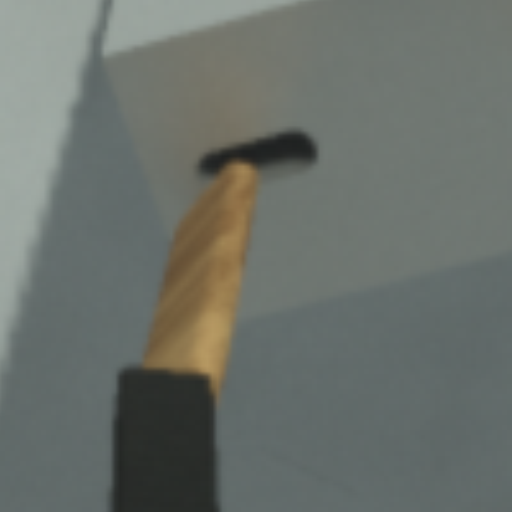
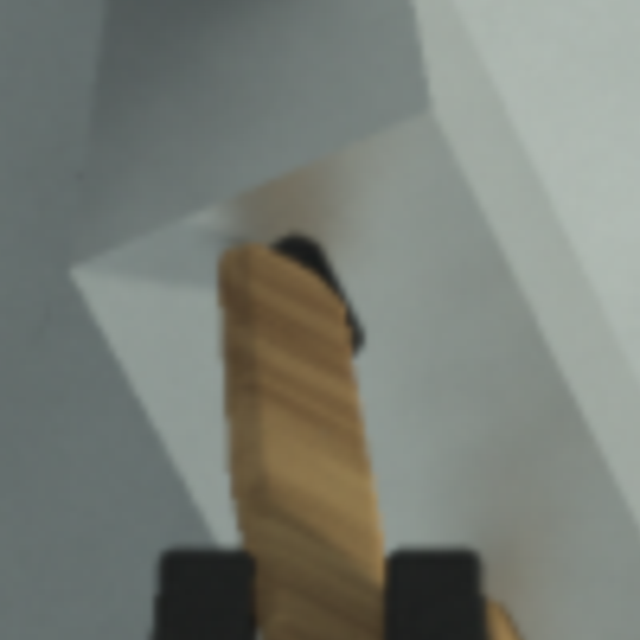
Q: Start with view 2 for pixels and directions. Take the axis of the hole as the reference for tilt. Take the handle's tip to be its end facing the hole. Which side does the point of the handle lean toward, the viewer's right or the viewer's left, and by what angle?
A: The viewer's left, 2°
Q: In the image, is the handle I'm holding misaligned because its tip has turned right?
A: No
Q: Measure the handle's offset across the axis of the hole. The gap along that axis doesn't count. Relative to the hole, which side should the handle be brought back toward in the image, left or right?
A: Right
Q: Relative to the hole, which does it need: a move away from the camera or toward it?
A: away
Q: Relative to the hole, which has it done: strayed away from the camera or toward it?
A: toward
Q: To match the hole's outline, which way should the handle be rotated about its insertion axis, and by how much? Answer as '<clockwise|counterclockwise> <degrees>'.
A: clockwise 34
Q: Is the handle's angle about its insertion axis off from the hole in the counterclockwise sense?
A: Yes.
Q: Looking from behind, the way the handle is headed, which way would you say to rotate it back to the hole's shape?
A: Clockwise.
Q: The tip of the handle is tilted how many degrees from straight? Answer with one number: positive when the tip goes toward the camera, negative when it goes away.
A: -4°
